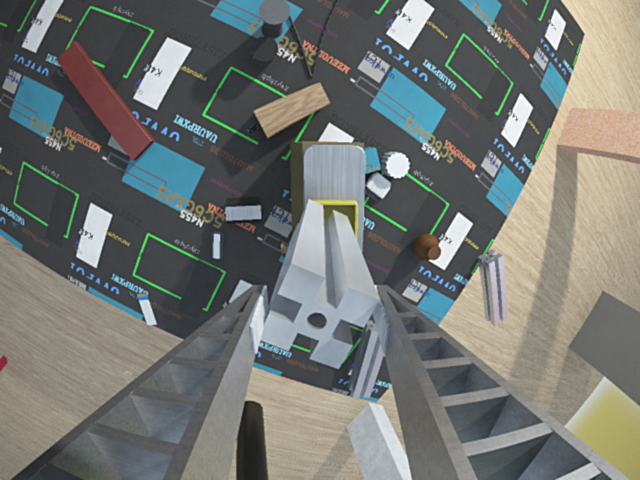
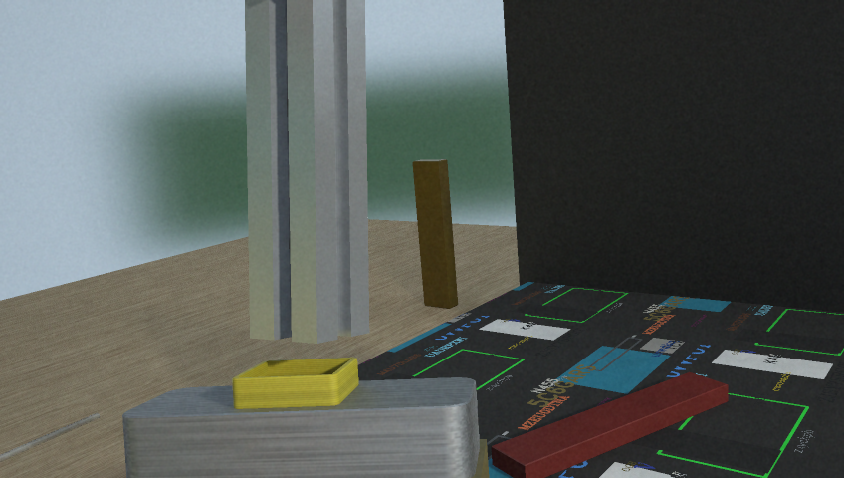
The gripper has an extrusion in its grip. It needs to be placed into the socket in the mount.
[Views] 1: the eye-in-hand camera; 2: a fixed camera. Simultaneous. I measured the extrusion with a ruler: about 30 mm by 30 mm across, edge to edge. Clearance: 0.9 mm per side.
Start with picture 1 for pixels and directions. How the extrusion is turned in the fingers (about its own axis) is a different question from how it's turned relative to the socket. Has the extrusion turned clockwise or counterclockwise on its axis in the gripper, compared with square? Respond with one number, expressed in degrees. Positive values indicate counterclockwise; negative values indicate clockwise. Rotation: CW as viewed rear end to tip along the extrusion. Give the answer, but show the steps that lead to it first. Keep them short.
Across its tip, its midline runs from (300, 217) to (338, 234)
Square in the fingers, that would run from (298, 226) to (340, 226)
So it's rolled about 24° clockwise
=> -24
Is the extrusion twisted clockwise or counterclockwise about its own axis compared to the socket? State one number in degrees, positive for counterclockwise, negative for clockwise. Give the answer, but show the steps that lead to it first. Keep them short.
Across its tip, its midline runs from (300, 217) to (338, 234)
Matched to the socket, that would run from (298, 226) to (340, 226)
So it's rolled about 24° clockwise
=> -24
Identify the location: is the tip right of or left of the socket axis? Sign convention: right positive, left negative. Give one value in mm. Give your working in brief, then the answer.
Tip at (319, 226), socket at (334, 225)
Gap along the axis ≈ 9.3 mm
Pushed straight in, it lands at (319, 222)
Its miss has a component of 14.3 px left
Scale that way ≈ 1.33 px/mm
Offset = 14.3 / 1.33 = 10.8 mm
=> -10.8
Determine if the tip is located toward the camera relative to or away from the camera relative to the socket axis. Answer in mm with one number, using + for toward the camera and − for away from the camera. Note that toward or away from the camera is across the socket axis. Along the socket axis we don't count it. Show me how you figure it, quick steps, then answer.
Picture 1: tip at (319, 226), socket at (334, 225)
Picture 2: tip at (310, 335), socket at (297, 367)
Let g be the gap along the axis, d the offset away from picture 1's camera, and s the offset to the right in picture 1
s ≈ -10.8 mm
In picture 1 it looks -1.3 mm out along the axis: 0.27 g + 0.96 d + 0.08 s = -1.3
In picture 2 it looks 10.8 mm out along the axis: 0.99 g + 0.03 d - 0.16 s = 10.8
Solving: g = 9.3 mm, d = -3.1 mm
=> 3.1
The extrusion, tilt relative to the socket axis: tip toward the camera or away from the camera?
away
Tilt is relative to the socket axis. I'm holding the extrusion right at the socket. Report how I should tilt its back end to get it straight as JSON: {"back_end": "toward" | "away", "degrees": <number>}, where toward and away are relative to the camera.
{"back_end": "away", "degrees": 3}
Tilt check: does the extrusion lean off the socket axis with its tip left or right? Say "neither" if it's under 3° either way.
neither
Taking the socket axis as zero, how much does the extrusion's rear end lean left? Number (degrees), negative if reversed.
0
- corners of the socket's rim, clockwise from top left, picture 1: (312, 205), (355, 205), (354, 245), (313, 245)
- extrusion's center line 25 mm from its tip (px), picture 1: (319, 235)
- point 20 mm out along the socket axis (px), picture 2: (294, 309)
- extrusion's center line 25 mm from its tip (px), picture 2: (309, 265)
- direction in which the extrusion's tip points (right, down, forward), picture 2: [0.01, 1.00, 0.01]
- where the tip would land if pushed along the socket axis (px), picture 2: (312, 361)
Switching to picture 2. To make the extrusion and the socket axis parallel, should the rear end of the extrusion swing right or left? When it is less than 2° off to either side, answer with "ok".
left
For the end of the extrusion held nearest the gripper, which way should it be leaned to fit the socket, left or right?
left
